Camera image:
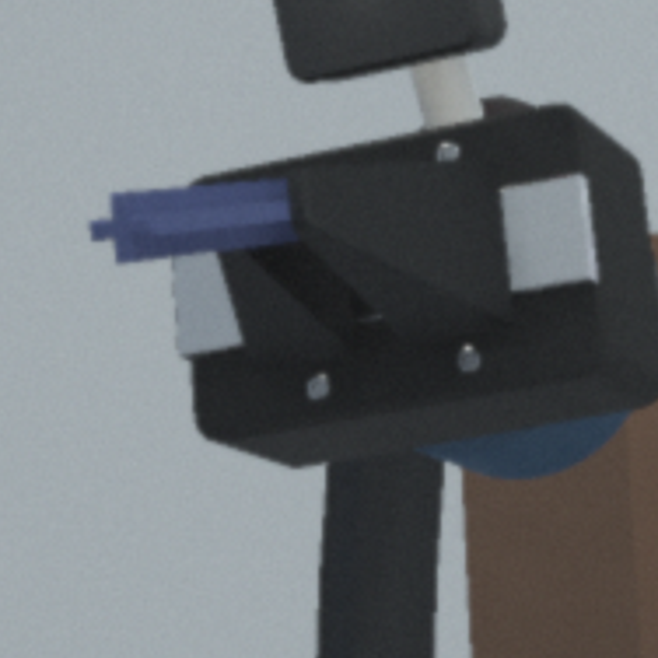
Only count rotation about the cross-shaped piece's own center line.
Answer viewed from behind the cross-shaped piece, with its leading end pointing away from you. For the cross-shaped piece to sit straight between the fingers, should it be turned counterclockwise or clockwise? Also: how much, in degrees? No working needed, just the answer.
5 deg clockwise

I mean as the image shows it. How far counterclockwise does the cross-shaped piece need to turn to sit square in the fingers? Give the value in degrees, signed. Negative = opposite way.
5

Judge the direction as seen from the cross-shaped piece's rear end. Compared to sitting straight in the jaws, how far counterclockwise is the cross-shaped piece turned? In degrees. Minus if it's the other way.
5

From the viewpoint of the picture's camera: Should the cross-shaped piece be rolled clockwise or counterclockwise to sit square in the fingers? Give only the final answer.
counterclockwise

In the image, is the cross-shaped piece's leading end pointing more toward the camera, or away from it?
toward
